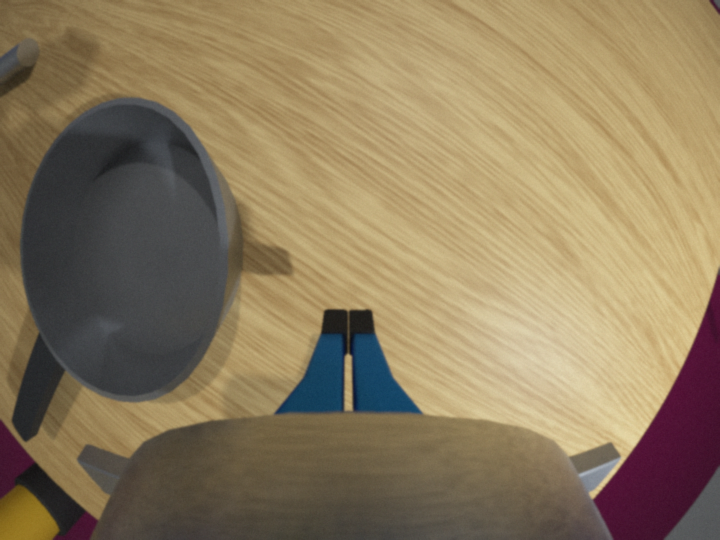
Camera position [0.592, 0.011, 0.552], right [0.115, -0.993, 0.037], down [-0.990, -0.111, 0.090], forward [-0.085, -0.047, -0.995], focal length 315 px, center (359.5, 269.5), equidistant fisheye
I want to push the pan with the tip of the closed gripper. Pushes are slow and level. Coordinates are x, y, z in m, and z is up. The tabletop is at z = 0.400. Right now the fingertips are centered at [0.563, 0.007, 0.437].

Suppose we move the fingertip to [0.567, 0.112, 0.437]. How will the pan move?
It slides along with almost no turn.
